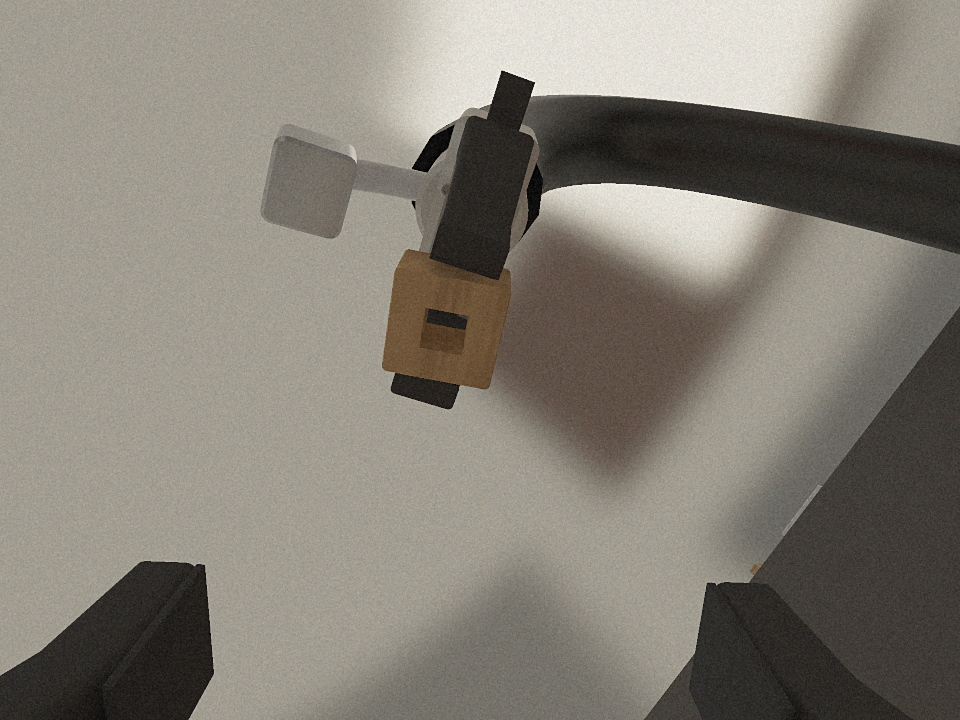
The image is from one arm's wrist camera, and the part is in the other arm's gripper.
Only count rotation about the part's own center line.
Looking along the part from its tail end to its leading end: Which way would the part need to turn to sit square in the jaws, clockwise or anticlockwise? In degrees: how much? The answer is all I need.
7 degrees anticlockwise
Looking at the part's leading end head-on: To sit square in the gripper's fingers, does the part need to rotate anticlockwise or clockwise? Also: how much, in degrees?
7 degrees clockwise
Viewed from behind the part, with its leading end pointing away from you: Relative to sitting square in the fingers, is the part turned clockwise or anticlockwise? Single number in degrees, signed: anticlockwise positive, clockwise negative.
-7
